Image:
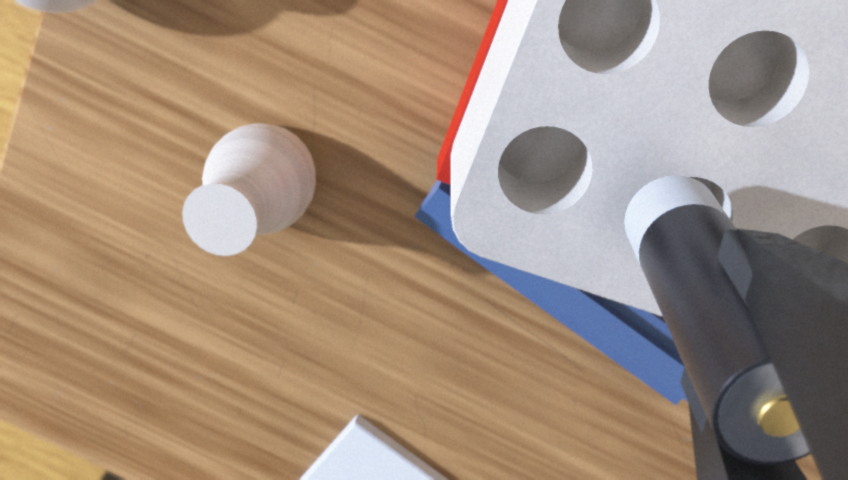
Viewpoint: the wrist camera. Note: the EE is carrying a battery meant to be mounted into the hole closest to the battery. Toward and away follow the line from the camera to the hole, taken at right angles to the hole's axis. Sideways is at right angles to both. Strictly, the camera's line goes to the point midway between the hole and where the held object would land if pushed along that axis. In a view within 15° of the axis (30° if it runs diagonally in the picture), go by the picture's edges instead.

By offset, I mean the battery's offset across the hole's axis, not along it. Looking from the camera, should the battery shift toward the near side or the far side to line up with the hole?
Far side
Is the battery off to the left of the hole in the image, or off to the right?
It's off to the left.
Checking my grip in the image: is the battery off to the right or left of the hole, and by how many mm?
Left, 2.5 mm
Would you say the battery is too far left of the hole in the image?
Yes
